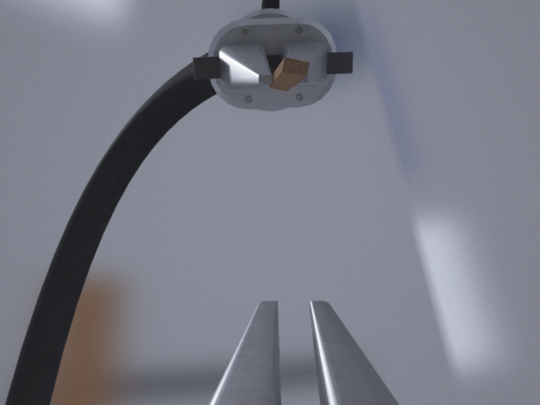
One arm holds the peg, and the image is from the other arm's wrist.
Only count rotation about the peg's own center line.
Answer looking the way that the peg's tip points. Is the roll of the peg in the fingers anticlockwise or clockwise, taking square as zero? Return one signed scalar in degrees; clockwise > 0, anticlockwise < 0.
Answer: -13
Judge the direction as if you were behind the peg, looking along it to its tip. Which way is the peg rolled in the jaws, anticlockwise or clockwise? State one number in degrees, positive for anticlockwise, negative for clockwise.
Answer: 13
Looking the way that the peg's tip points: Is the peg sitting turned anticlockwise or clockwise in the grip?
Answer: Anticlockwise
